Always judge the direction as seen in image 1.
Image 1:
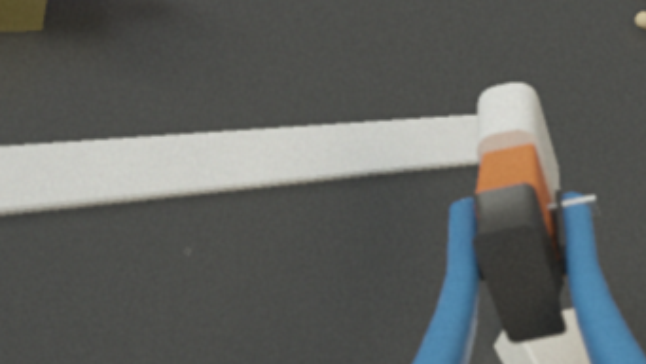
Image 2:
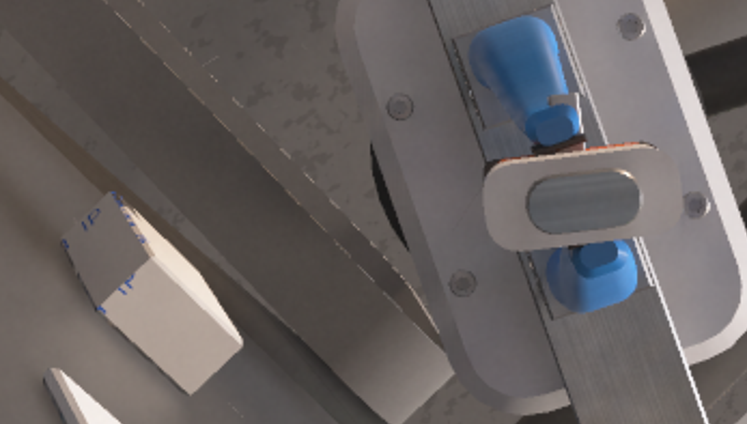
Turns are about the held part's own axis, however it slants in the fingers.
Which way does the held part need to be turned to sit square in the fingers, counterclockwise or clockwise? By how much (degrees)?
Clockwise, 12 deg
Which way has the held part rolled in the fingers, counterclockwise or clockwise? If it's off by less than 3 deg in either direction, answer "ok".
Counterclockwise
